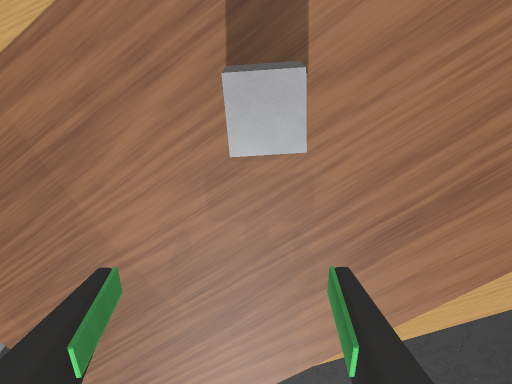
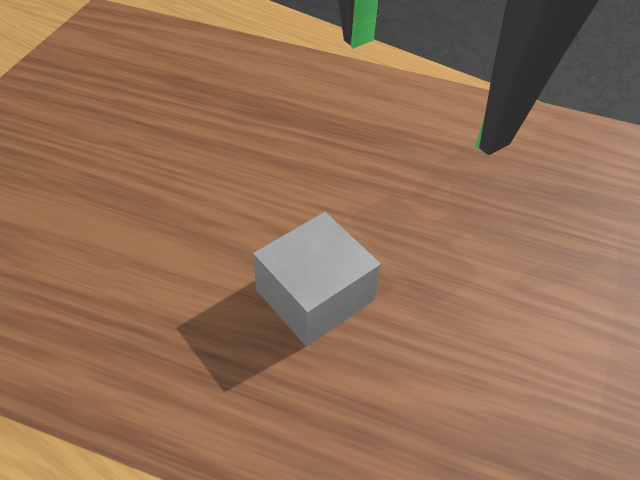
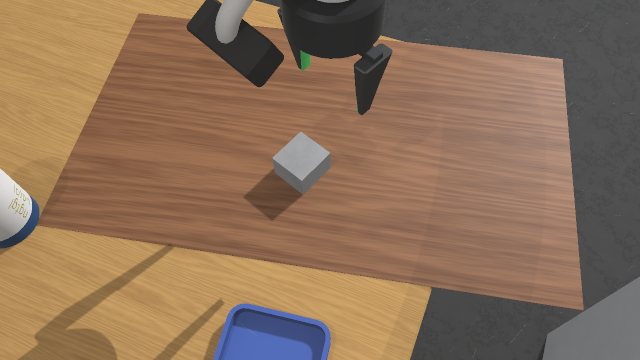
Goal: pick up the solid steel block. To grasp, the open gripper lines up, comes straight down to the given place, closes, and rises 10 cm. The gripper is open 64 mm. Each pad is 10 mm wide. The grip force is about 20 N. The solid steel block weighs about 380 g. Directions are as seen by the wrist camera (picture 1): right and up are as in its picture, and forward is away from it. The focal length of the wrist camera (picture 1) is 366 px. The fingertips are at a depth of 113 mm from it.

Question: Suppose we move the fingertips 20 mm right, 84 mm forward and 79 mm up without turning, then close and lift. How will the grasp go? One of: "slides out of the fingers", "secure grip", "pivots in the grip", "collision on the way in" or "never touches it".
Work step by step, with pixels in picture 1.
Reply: Open fingertips: [215, 95] and [334, 94]
Their height above the table: 9 mm
Way in: clear.
The fingers overlap it by 20 mm from their tips.
Width at the pads: 40 mm
Once gripped, the pads press on it head-on.
Weight: about 380 g
Center of mass: [265, 108], 6 mm horizontally from the middle of where it's gripped
The pads can hold that.
Answer: secure grip

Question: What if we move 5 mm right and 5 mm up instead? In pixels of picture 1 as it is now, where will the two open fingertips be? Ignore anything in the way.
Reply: [135, 264] and [343, 264]

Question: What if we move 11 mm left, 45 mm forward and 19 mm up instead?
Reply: [132, 211] and [281, 211]

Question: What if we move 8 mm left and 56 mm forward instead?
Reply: [147, 250] and [286, 250]

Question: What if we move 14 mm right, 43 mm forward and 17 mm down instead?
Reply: [191, 296] and [341, 296]
